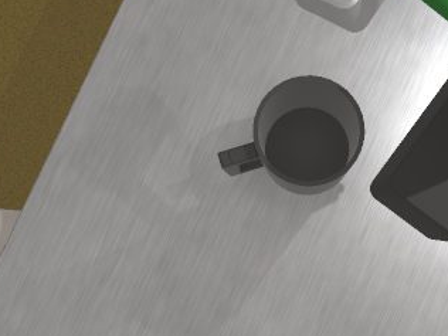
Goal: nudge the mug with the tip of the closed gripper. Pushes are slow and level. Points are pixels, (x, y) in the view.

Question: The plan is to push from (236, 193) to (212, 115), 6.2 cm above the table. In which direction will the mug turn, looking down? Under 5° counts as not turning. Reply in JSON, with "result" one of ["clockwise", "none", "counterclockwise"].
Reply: {"result": "clockwise"}
